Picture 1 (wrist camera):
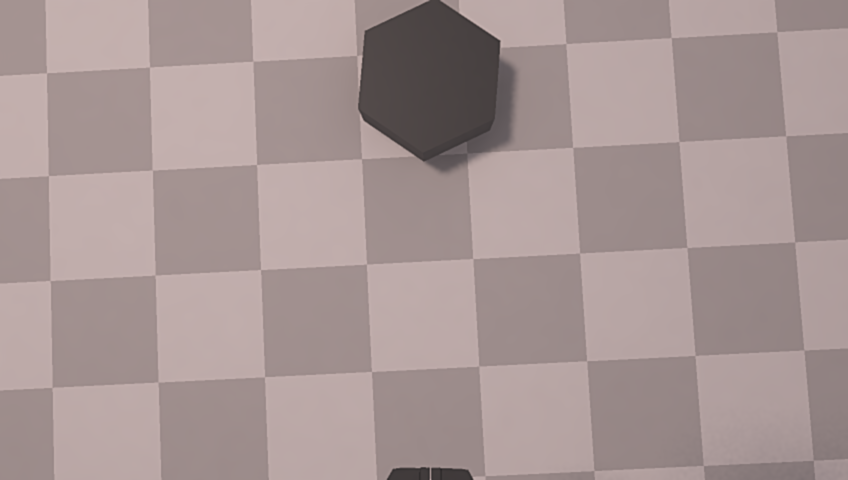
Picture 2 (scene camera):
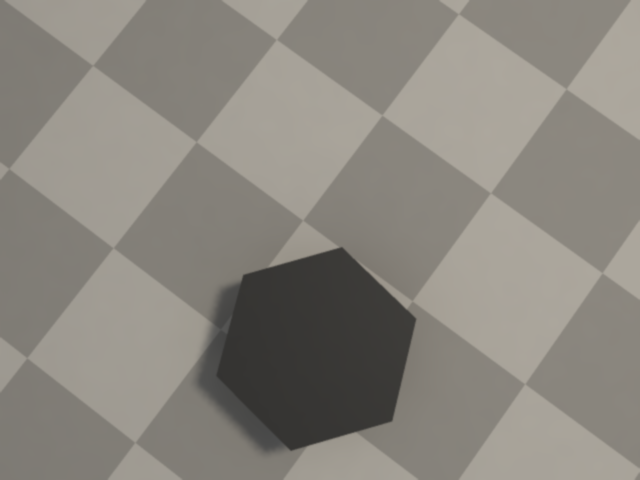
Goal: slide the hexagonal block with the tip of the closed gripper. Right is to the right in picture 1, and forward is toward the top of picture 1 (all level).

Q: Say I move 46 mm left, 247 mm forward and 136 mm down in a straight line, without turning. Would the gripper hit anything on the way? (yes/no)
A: no
